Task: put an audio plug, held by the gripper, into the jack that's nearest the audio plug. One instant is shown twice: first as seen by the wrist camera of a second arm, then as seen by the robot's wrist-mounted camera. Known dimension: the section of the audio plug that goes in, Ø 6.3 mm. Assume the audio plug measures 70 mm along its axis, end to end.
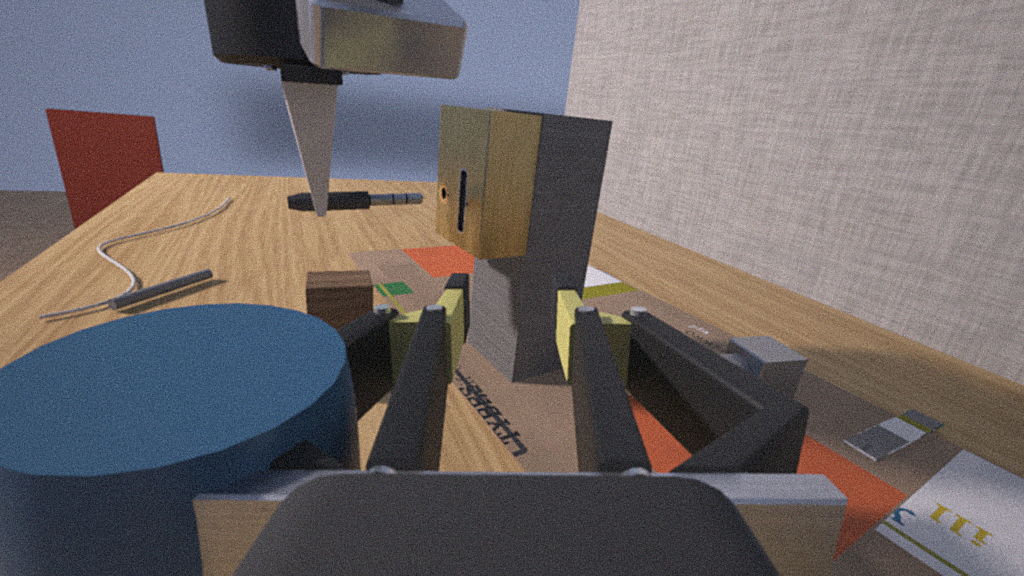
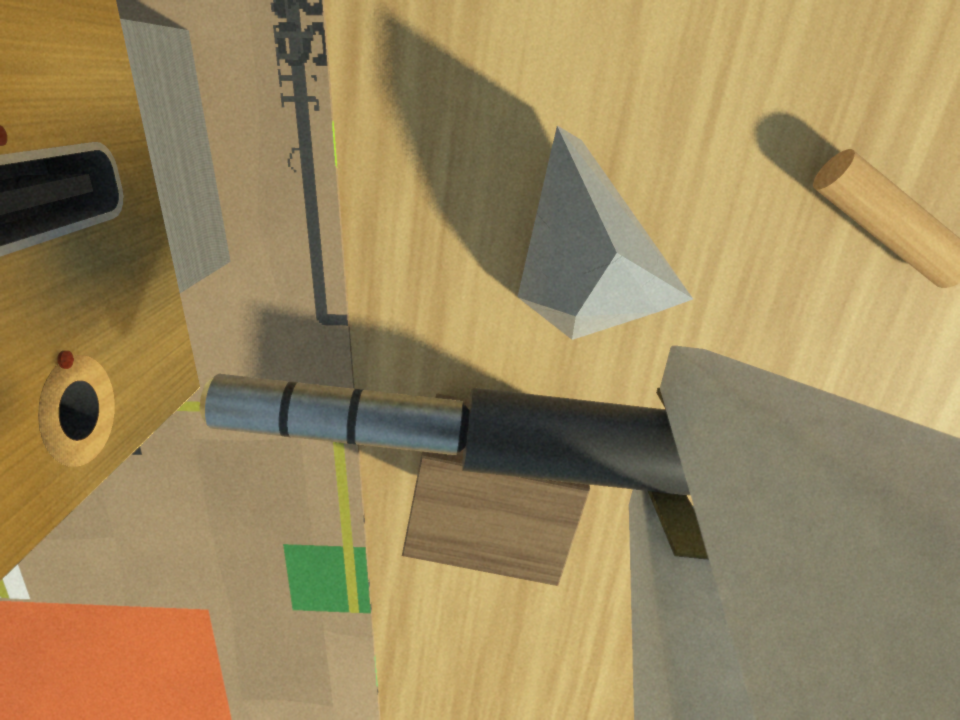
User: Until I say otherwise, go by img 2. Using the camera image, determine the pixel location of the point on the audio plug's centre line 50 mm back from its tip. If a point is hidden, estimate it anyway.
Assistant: (634, 447)
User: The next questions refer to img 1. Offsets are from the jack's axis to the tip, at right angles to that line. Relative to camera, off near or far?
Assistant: Far
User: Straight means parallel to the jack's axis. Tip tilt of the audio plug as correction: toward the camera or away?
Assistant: As correction, the tip should be tilted 9° away from the camera.
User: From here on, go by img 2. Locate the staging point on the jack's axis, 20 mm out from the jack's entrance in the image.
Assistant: (255, 410)
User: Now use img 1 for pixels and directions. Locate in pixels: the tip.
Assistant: (422, 198)
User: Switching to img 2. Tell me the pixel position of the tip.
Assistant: (207, 400)
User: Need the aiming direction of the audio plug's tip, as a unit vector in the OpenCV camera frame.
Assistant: [-0.99, -0.12, -0.05]
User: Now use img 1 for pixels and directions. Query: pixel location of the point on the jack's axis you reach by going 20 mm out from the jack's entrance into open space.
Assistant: (411, 193)
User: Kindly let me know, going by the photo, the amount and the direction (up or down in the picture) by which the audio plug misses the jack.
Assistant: Down, 2.8 mm
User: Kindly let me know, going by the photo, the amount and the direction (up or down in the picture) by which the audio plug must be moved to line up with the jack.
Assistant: Up, 2.8 mm
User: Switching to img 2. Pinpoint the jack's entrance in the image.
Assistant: (79, 410)
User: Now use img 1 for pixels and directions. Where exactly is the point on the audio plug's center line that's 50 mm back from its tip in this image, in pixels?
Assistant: (329, 201)
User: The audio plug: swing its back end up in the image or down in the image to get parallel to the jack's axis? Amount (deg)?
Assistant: Up, 1 deg
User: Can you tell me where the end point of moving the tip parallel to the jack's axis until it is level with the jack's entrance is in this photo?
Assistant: (443, 198)
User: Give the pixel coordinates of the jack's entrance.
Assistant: (443, 193)
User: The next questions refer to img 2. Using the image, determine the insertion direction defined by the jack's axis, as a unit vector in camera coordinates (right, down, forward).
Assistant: [-1.00, 0.00, 0.05]
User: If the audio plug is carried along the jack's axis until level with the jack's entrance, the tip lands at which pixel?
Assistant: (95, 400)
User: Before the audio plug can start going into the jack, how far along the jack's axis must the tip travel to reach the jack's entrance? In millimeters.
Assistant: 13.3 mm
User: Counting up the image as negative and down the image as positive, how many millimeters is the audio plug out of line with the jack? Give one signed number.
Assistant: -1.2 mm
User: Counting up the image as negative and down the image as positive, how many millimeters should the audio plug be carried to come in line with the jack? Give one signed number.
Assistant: +1.2 mm
